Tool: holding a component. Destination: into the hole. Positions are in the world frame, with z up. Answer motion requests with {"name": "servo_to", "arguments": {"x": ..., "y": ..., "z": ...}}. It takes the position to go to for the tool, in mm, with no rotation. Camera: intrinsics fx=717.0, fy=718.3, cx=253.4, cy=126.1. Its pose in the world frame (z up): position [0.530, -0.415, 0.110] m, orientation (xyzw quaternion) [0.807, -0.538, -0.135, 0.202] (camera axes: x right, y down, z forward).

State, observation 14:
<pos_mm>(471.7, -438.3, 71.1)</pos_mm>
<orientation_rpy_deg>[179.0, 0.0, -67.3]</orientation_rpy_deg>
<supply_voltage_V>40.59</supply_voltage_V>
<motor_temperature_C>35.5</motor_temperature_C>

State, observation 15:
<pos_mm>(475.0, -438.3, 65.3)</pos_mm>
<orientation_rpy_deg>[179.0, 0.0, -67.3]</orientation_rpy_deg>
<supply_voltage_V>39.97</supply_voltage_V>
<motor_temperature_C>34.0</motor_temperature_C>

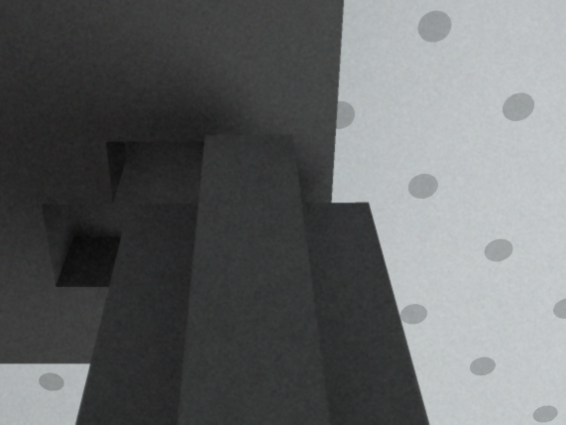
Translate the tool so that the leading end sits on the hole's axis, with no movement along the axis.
{"name": "servo_to", "arguments": {"x": 463.7, "y": -430.2, "z": 65.3}}
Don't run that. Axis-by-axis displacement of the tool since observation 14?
(3.3, 0.0, -5.8)
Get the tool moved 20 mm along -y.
{"name": "servo_to", "arguments": {"x": 475.0, "y": -458.3, "z": 65.3}}
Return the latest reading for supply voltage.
39.97 V
